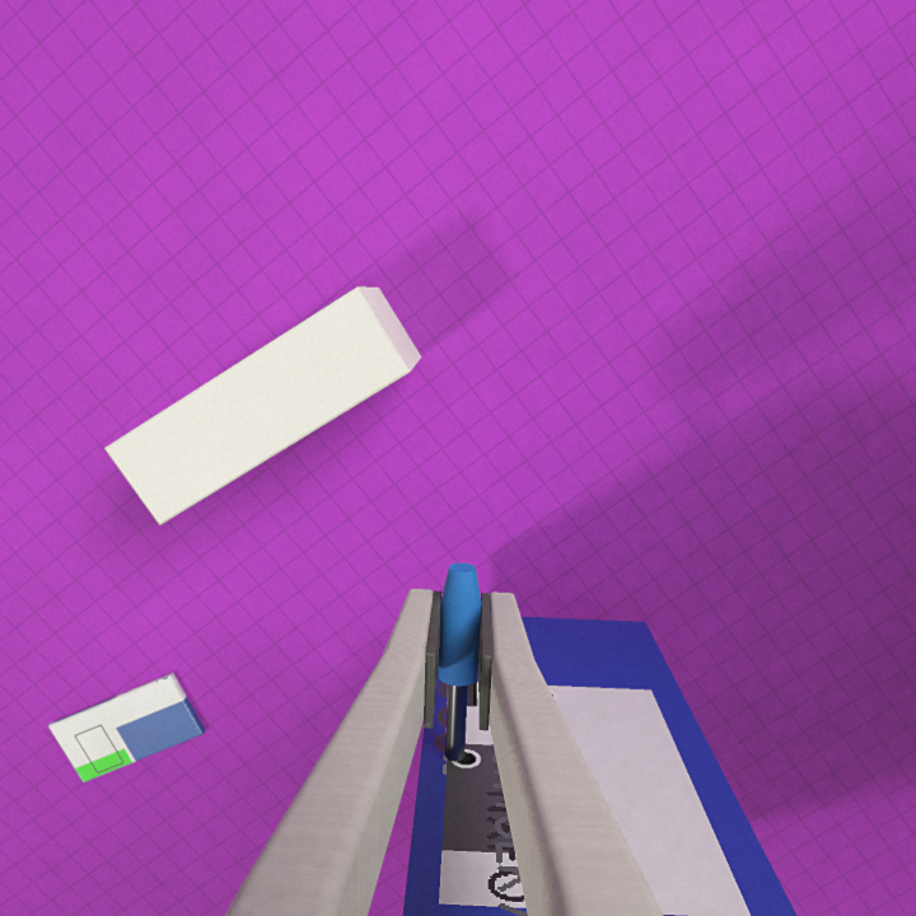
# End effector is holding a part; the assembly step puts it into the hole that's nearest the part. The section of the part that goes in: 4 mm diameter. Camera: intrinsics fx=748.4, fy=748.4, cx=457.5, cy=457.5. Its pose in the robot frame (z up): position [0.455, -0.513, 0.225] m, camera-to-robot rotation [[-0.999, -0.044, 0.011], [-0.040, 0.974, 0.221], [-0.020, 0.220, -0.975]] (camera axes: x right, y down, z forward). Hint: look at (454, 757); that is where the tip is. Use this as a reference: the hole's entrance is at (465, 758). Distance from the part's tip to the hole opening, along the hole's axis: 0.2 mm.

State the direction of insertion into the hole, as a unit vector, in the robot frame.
[0.00, 1.00, 0.00]
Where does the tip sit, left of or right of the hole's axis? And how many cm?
left, 0.2 cm
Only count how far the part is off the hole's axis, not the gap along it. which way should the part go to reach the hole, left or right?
right
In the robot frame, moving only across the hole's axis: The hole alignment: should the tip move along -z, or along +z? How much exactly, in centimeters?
0.0 cm
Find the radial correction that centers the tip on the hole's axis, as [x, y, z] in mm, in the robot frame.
[-2.2, 0.0, -0.1]
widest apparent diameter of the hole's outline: 22 px
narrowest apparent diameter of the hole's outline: 13 px
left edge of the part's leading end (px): (447, 757)
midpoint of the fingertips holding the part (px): (460, 623)
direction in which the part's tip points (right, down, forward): [-0.04, 0.97, 0.22]
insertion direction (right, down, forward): [-0.04, 0.97, 0.22]
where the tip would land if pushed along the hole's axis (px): (454, 758)
